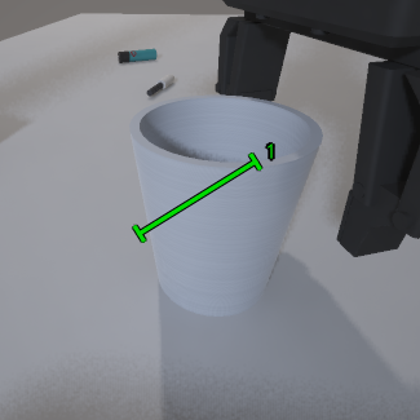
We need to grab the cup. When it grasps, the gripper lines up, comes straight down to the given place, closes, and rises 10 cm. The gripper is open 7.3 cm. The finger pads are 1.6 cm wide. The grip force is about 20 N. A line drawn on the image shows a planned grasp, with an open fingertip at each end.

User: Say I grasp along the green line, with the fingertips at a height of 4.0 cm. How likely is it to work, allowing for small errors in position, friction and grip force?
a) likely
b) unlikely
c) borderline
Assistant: a
